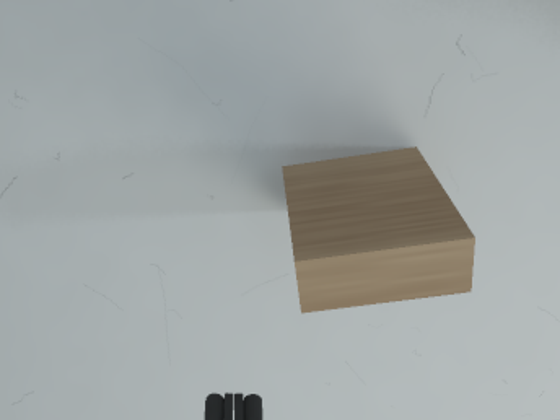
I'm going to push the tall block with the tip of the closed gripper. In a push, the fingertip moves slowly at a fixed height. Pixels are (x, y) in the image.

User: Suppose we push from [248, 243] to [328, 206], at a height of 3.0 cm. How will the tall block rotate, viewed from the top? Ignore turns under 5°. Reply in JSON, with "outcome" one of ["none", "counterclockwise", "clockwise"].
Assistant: {"outcome": "clockwise"}
